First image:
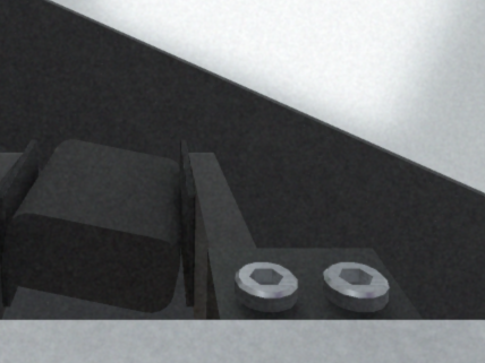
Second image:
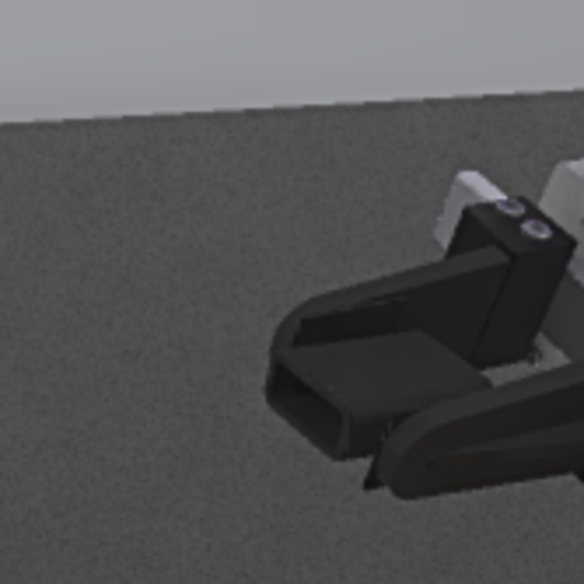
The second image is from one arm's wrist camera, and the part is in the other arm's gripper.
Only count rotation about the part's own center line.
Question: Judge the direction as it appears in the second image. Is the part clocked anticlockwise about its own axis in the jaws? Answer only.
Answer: yes
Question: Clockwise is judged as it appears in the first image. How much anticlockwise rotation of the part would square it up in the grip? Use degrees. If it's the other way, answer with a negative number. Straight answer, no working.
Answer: 11
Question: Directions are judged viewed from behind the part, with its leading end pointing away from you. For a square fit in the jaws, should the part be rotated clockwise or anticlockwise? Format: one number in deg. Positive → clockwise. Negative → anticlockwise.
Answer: -11
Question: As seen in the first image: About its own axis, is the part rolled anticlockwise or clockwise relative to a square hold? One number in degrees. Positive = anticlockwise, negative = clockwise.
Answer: -11
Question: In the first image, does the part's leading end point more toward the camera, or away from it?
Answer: away
